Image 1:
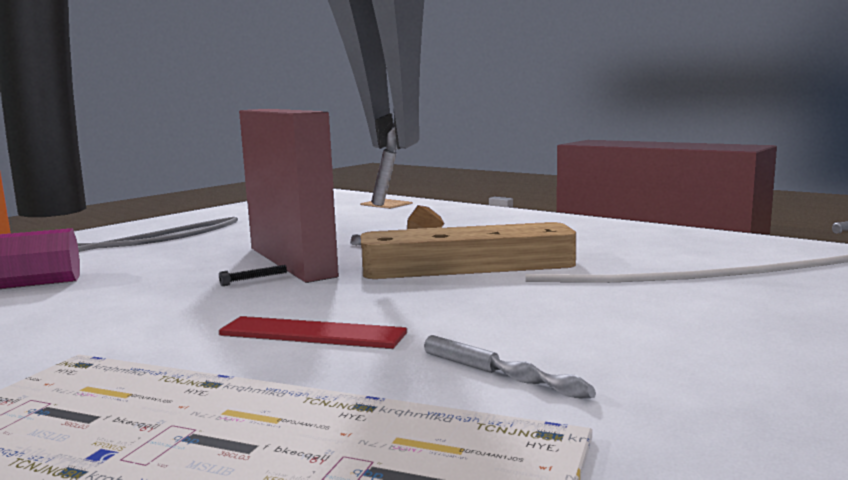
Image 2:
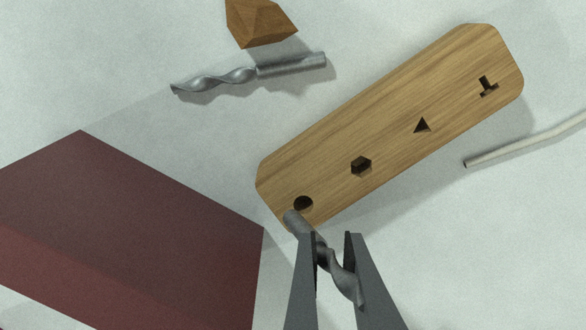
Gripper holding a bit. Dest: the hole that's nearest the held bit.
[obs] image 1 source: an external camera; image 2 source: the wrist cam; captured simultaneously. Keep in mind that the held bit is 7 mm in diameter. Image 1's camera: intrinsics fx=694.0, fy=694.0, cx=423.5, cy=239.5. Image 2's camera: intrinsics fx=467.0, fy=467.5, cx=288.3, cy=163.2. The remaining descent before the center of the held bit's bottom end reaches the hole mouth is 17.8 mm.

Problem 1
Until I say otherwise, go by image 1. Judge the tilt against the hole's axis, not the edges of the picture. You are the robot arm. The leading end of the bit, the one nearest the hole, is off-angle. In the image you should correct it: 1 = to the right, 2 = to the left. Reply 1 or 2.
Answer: 1
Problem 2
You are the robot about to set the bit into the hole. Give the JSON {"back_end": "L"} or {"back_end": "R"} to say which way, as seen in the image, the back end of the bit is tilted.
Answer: {"back_end": "R"}
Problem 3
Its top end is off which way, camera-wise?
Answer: Toward the camera.
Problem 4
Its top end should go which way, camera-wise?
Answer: Away from the camera.
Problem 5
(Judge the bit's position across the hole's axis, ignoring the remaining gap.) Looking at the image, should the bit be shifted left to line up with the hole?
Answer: No
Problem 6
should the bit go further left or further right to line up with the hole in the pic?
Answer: further right
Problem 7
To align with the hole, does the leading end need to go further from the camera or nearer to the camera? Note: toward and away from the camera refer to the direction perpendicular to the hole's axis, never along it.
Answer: nearer
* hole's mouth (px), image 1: (385, 239)
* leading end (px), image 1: (377, 204)
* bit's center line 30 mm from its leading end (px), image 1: (390, 149)
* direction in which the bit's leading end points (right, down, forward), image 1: [-0.25, 0.91, 0.34]
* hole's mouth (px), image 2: (303, 204)
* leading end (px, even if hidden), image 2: (290, 217)
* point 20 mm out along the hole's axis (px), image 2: (305, 224)
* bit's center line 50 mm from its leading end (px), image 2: (345, 278)
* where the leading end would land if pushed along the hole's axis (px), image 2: (290, 200)
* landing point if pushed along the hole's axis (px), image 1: (378, 237)
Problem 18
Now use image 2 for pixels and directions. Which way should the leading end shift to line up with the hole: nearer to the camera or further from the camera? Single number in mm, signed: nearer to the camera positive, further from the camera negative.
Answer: -2
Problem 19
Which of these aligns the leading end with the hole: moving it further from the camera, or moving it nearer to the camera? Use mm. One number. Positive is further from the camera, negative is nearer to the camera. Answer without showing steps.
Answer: 2
